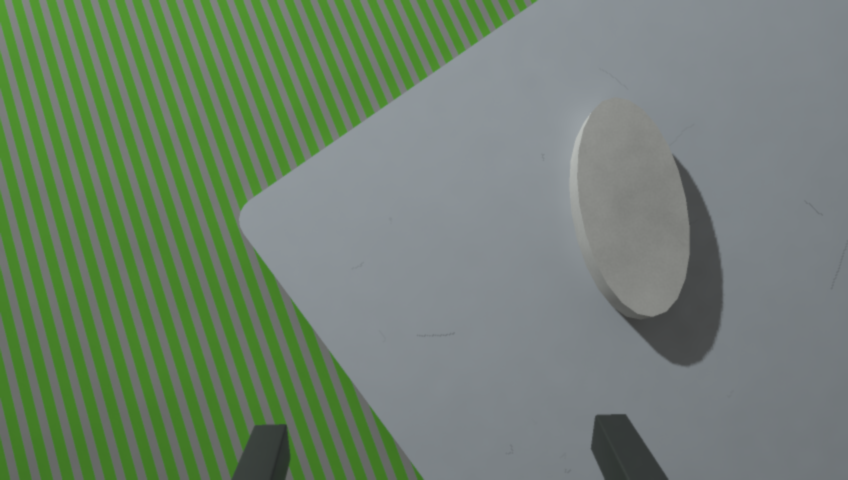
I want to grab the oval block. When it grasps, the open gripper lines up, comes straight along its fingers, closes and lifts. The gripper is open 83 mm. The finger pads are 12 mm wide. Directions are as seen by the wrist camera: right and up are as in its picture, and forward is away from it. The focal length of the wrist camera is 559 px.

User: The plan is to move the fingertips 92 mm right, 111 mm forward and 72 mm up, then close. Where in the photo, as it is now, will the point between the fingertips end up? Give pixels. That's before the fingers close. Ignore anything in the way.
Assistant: [630, 201]

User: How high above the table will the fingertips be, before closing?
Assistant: 11 mm

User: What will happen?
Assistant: It's held firmly, and lifts cleanly.
